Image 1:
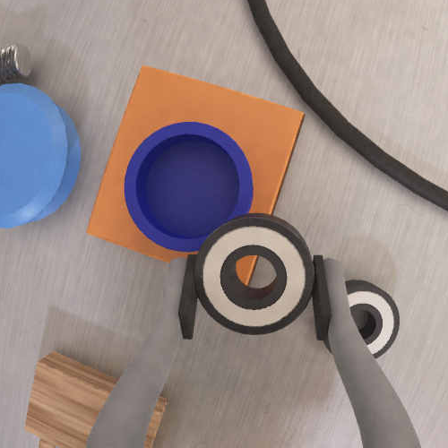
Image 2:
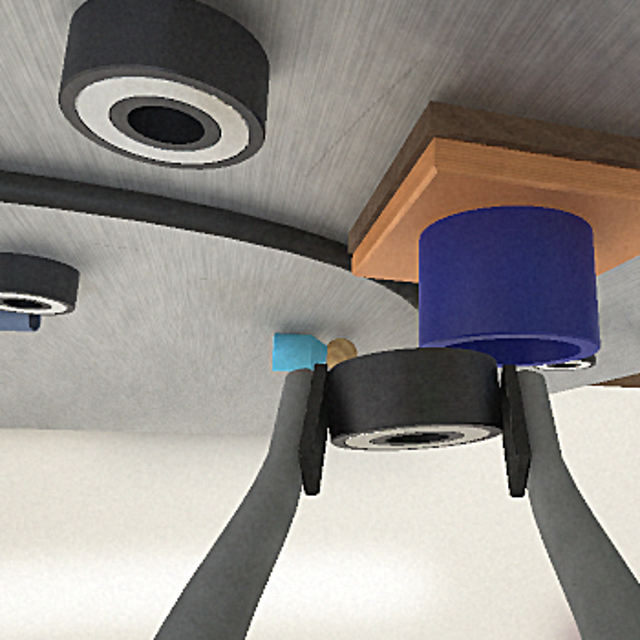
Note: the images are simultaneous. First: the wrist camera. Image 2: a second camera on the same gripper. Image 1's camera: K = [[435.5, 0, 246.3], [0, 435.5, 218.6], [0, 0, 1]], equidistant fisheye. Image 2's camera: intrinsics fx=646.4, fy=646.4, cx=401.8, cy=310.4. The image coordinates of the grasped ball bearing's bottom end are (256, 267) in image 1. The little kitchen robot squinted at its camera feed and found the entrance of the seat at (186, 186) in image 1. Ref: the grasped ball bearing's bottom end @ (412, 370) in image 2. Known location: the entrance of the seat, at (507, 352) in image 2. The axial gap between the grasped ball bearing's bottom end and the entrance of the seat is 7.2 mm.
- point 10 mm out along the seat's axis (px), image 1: (180, 183)
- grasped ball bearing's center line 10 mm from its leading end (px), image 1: (253, 276)
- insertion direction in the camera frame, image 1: [0.02, -0.01, 1.00]
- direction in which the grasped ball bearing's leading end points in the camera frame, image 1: [0.09, -0.09, 0.99]
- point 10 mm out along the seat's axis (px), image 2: (509, 402)
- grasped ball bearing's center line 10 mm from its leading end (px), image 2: (416, 430)
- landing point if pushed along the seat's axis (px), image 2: (412, 329)
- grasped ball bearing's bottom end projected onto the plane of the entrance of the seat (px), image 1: (256, 264)
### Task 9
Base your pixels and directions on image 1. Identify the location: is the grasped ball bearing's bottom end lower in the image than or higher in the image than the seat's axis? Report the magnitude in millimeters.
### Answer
lower, 21 mm
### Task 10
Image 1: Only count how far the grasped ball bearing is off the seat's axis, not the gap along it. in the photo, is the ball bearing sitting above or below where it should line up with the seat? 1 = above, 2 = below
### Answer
2
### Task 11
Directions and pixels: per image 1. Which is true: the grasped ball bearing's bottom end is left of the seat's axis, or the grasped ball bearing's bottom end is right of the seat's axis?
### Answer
right
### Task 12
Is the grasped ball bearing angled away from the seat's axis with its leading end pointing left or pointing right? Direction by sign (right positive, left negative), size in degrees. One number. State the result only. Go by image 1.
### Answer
4
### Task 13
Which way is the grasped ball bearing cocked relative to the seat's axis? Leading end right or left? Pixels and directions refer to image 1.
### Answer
right
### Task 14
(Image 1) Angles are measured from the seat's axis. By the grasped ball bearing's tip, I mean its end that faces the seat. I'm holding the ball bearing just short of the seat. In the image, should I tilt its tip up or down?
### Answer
Down
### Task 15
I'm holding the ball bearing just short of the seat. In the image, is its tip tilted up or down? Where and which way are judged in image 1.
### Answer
Up
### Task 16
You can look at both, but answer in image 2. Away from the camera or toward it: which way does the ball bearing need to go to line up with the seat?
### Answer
away
